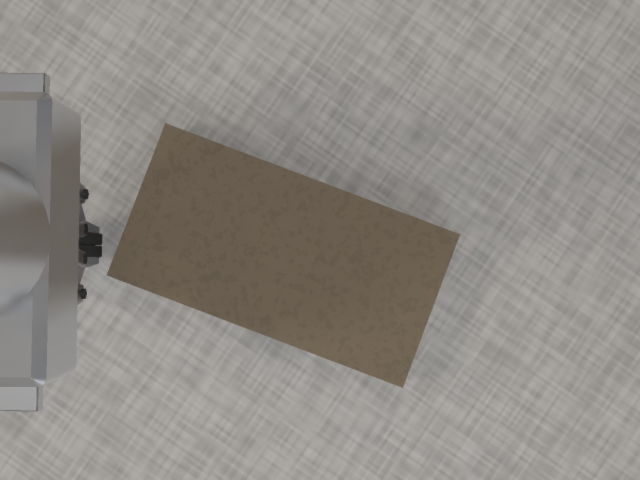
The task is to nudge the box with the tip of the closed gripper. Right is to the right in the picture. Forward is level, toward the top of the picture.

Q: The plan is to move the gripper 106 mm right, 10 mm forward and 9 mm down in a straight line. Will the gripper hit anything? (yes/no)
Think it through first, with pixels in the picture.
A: Path of the gripper's tip: [77, 245] to [303, 224]
Height above the table: 10 mm to 1 mm
After 6 mm, a finger hits the box at [109, 269].
Answer: yes
